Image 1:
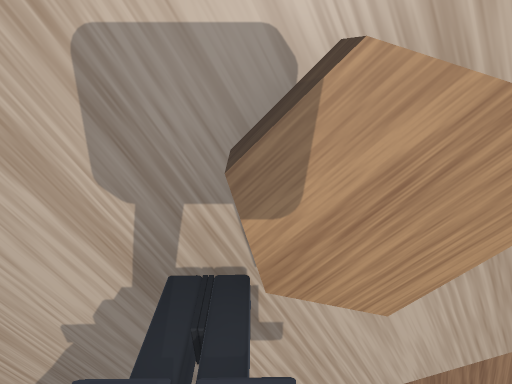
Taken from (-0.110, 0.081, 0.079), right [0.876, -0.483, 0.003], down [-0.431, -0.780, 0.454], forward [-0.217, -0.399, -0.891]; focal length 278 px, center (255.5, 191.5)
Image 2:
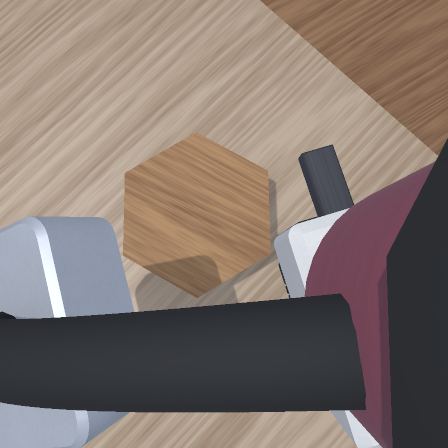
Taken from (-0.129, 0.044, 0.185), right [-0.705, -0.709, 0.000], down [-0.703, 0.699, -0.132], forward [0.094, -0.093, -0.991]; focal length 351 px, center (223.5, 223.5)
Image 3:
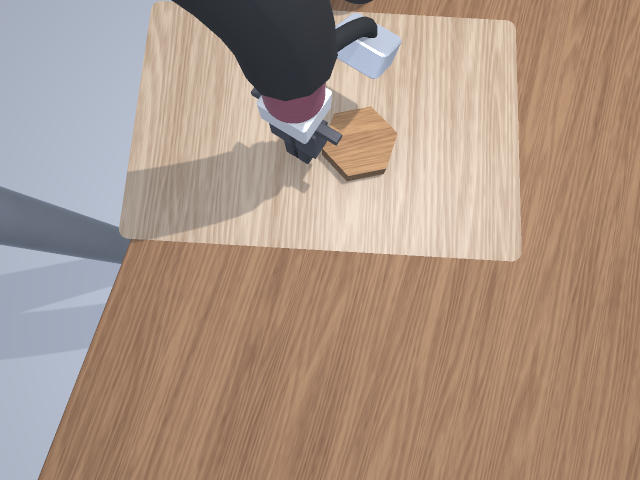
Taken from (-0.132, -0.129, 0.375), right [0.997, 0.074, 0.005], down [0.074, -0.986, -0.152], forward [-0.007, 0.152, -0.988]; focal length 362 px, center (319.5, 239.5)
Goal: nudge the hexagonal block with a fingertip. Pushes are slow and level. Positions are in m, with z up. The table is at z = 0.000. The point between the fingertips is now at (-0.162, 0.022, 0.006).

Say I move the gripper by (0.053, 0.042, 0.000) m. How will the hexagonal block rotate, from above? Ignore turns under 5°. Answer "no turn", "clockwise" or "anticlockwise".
clockwise

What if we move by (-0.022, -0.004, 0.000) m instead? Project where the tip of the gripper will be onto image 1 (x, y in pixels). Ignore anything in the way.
(169, 318)
